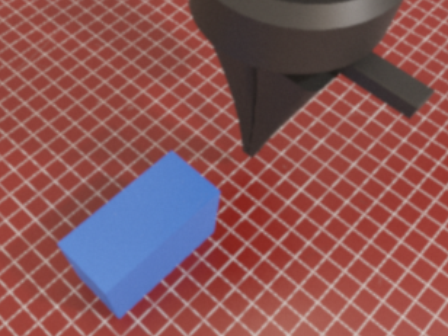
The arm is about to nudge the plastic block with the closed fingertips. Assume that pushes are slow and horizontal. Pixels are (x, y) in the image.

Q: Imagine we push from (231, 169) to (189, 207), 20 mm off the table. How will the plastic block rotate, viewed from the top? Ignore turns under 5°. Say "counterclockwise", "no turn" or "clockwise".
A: no turn
